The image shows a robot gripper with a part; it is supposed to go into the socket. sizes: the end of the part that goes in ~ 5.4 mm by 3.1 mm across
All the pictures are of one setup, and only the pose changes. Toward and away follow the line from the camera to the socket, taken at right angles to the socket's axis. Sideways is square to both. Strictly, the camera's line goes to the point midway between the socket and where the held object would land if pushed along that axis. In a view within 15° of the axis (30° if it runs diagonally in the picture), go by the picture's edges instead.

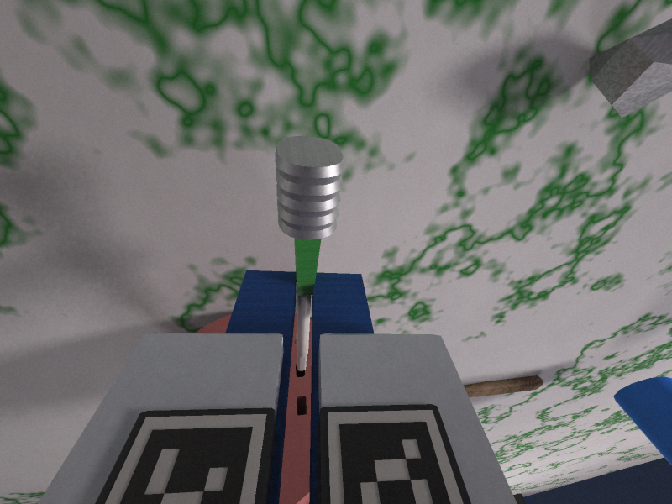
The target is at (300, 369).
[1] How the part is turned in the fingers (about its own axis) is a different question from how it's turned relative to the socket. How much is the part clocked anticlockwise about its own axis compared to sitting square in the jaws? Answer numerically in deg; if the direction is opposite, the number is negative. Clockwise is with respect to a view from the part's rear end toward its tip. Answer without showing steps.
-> 7.3
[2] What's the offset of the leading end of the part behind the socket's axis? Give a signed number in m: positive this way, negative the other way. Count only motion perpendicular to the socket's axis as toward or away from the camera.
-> -0.003
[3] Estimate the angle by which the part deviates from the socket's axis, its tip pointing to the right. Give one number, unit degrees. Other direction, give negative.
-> -0.1
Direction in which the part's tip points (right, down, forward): [-0.11, 0.74, 0.67]
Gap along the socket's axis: 0.010 m

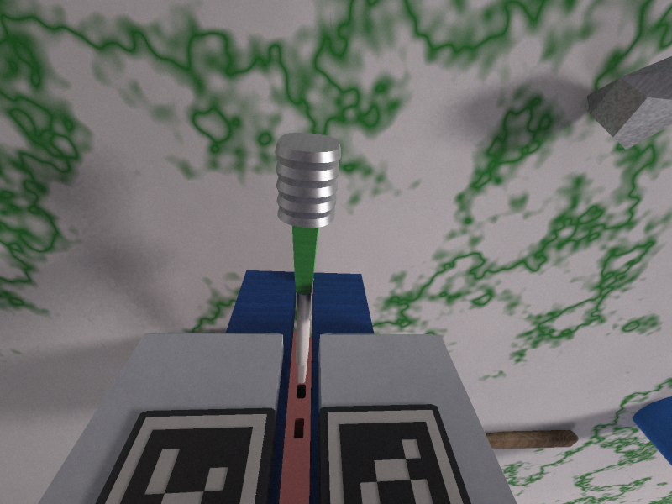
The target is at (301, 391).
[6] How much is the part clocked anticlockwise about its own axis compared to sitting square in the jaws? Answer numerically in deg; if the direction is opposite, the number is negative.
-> -5.2
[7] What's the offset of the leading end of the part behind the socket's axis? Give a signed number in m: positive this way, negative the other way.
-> -0.003
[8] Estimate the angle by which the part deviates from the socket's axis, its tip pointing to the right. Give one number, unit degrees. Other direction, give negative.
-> 0.2
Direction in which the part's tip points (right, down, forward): [-0.10, 0.80, 0.59]
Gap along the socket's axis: 0.015 m

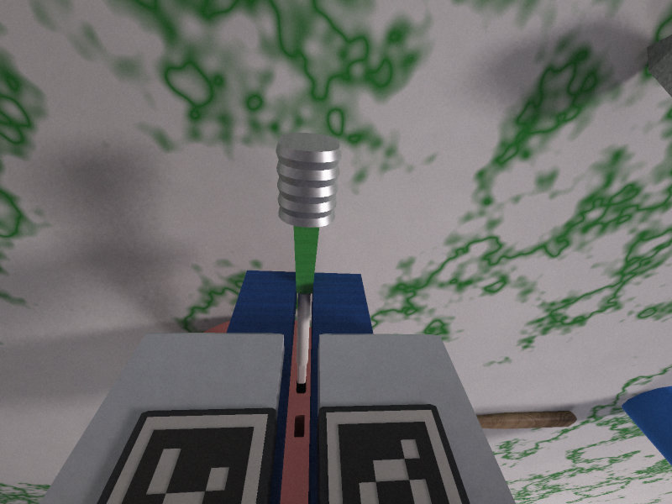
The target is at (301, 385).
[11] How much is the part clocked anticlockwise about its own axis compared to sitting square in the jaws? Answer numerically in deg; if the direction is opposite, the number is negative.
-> 0.0
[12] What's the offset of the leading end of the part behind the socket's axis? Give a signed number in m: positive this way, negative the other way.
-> 0.000
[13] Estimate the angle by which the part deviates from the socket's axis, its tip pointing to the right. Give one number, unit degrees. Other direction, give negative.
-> 0.0
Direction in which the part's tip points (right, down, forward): [-0.10, 0.81, 0.59]
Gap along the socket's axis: 0.007 m

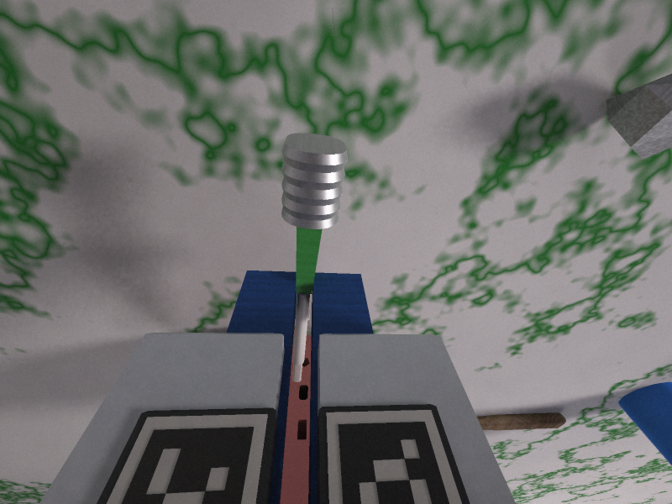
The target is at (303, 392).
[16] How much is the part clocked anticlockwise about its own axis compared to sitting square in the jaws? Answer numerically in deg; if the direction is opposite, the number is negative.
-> 0.0
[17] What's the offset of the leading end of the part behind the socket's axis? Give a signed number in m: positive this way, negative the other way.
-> -0.003
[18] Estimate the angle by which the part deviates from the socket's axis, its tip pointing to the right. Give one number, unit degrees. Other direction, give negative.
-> -2.0
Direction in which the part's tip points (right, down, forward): [-0.13, 0.80, 0.59]
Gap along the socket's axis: 0.019 m

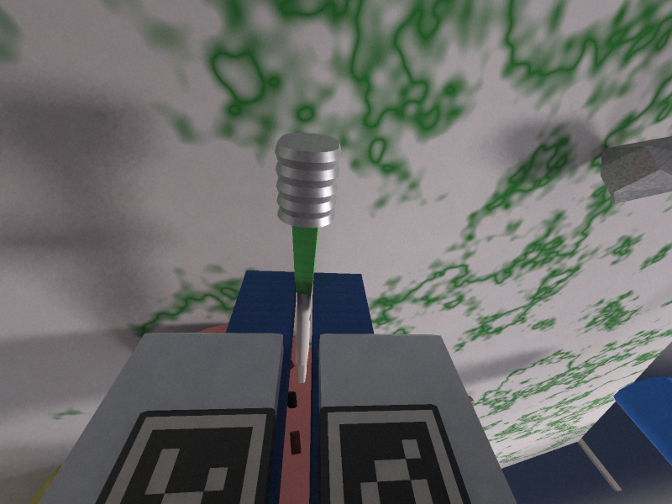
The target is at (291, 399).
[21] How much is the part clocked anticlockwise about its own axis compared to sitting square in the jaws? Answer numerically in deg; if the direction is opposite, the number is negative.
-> -5.5
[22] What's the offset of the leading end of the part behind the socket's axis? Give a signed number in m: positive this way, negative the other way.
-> 0.004
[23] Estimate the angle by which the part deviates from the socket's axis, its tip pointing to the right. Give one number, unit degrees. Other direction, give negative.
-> 13.5
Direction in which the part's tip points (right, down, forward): [-0.10, 0.80, 0.59]
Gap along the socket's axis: 0.011 m

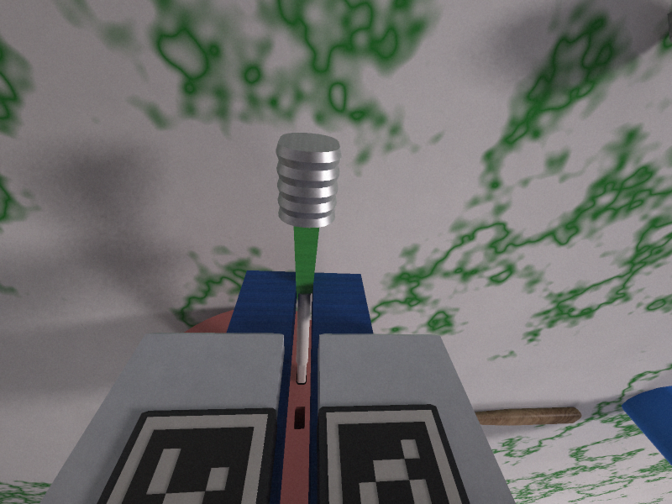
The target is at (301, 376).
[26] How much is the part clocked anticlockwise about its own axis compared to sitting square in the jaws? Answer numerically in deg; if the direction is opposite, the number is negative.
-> 0.0
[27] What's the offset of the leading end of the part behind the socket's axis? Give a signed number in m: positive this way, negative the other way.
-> 0.000
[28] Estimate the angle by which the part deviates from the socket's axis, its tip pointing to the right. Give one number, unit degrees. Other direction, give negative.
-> 0.0
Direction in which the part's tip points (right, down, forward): [-0.10, 0.80, 0.59]
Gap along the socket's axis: 0.000 m

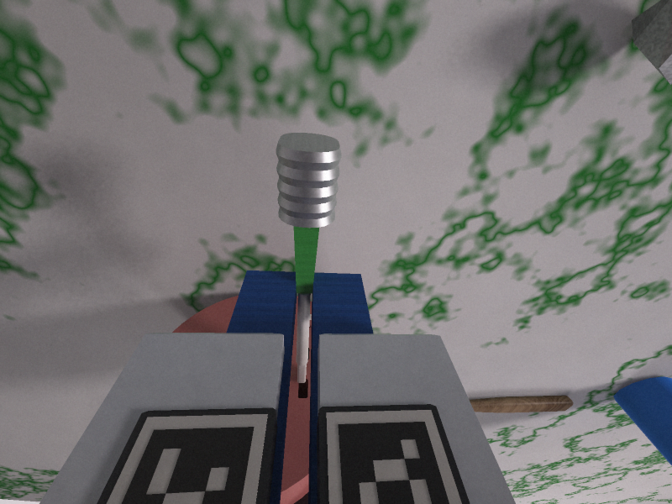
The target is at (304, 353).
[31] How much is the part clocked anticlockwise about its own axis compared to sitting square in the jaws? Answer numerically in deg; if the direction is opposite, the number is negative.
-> 0.0
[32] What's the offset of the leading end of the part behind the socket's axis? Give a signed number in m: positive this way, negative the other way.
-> -0.009
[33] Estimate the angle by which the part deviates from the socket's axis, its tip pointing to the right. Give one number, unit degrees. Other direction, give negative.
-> 0.0
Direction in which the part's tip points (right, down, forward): [-0.10, 0.80, 0.59]
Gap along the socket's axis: 0.000 m

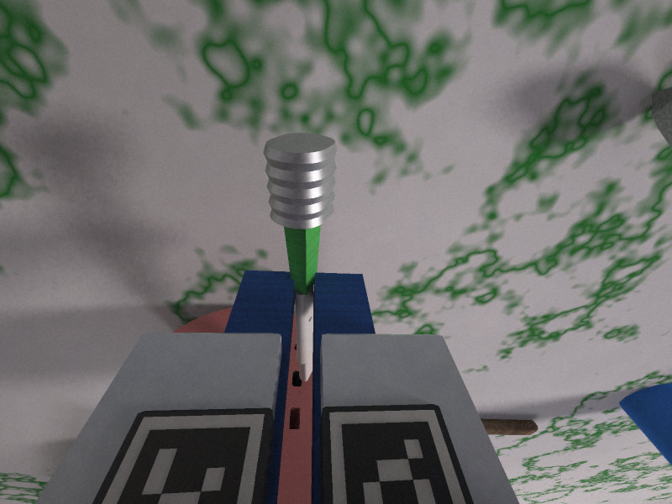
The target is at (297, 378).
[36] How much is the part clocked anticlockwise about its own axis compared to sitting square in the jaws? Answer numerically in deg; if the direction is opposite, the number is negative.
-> -26.6
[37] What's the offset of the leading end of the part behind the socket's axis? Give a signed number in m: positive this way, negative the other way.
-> 0.000
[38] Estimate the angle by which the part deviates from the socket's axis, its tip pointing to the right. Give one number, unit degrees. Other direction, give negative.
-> 8.9
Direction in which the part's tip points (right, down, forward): [-0.06, 0.80, 0.60]
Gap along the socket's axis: 0.005 m
